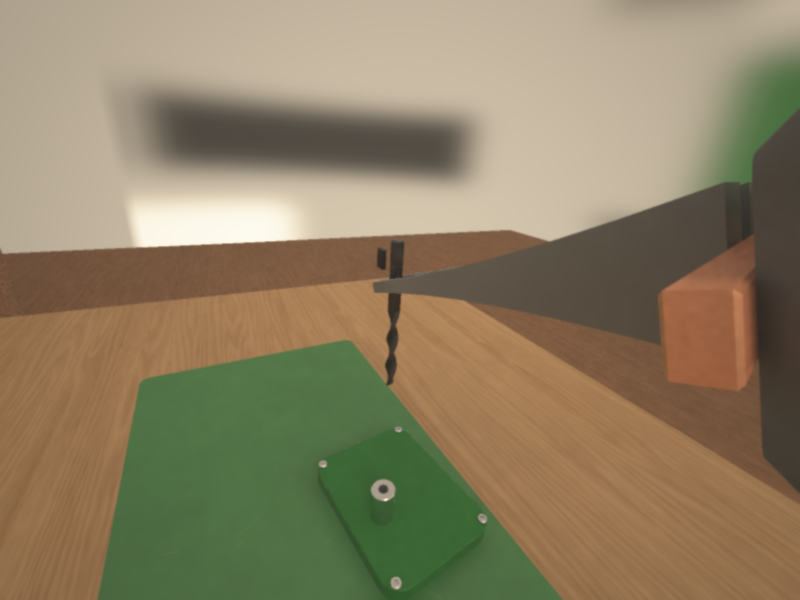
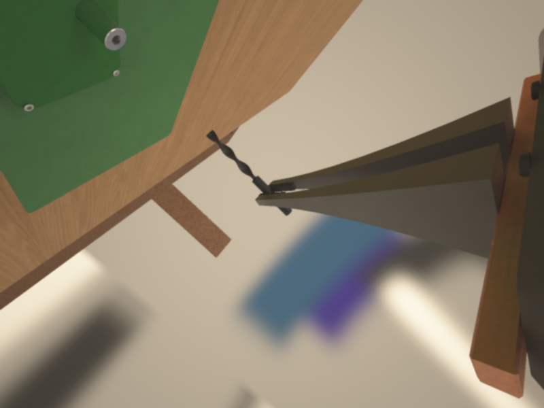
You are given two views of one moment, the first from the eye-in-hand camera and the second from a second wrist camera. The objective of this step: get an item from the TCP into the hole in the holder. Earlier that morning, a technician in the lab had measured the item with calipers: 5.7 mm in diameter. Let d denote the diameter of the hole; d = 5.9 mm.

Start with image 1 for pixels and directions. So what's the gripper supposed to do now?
It's lined up and straight, so guide it straight in.
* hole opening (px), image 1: [383, 489]
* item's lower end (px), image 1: [389, 382]
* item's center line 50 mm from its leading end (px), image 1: [395, 285]
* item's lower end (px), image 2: [209, 132]
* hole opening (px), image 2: [116, 40]
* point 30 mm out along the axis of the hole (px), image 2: [157, 81]
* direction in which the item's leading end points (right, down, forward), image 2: [-0.70, -0.70, -0.14]
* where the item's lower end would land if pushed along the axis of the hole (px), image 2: [116, 40]
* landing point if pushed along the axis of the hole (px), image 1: [383, 489]

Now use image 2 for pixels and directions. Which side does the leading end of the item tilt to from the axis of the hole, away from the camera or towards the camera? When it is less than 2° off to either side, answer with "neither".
neither
